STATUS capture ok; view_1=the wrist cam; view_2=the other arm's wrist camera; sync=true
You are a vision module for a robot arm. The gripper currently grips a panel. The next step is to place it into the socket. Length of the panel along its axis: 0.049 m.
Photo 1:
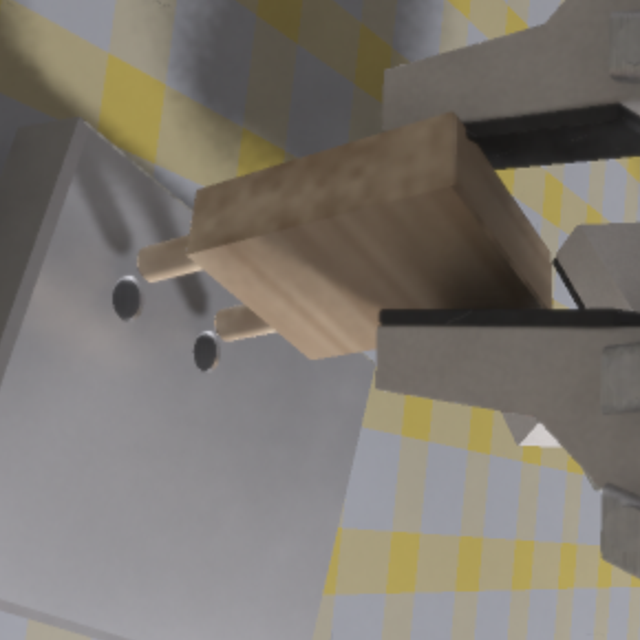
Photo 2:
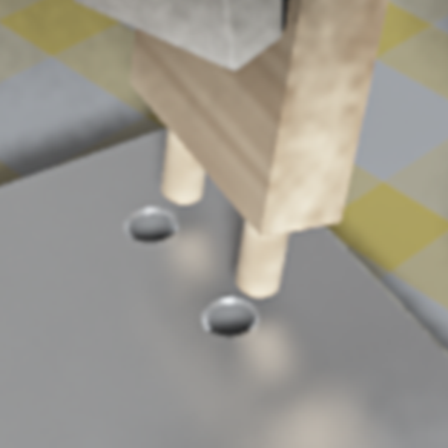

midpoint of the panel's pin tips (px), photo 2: (217, 239)
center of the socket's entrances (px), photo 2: (189, 269)

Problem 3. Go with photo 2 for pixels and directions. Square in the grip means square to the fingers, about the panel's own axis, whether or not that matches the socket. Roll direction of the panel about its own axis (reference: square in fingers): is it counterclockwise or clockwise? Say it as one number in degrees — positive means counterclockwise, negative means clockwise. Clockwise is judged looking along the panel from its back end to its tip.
-24
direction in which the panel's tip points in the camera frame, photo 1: [-0.79, 0.17, 0.58]

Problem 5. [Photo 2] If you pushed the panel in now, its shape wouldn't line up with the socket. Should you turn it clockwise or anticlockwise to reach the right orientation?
Turn it anticlockwise.

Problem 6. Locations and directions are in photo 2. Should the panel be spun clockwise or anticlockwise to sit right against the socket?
anticlockwise
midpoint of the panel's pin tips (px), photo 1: (185, 296)
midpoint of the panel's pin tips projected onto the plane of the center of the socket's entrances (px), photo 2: (218, 252)
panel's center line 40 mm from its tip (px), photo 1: (439, 237)
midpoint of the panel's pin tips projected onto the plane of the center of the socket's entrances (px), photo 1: (174, 297)
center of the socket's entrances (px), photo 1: (169, 326)
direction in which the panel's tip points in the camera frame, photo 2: [-0.21, 0.73, 0.65]

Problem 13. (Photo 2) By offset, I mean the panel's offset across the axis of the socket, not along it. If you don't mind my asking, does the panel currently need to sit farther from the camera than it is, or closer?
closer

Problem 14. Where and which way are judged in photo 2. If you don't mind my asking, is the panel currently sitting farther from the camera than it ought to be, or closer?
farther
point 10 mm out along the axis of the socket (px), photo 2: (184, 205)

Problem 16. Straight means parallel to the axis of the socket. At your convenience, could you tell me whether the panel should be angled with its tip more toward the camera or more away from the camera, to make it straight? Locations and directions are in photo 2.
Away

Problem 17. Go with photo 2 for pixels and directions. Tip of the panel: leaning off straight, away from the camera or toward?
Toward
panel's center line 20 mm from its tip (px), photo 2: (239, 94)
